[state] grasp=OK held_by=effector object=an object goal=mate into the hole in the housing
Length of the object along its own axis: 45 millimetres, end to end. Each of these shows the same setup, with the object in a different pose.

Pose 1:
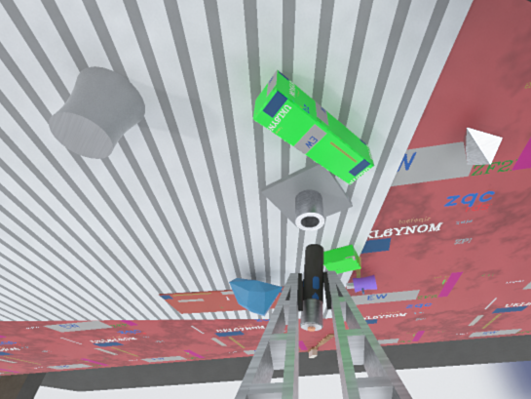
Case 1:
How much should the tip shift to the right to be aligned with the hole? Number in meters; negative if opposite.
-0.0017

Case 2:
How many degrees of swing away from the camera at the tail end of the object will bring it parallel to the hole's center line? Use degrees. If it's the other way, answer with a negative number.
2

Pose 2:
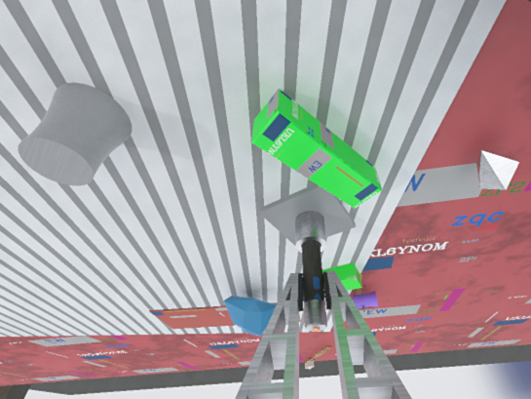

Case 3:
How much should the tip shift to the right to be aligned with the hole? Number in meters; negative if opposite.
0.0002

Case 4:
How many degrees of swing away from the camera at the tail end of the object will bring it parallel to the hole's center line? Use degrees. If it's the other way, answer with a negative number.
0

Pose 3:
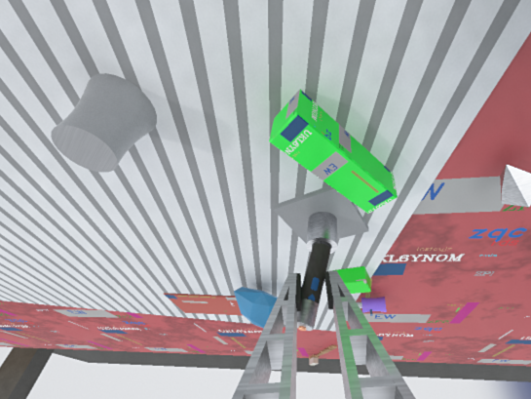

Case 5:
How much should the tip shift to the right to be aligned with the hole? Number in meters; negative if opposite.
0.0000

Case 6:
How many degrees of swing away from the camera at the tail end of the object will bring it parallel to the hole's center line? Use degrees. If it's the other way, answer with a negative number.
-1
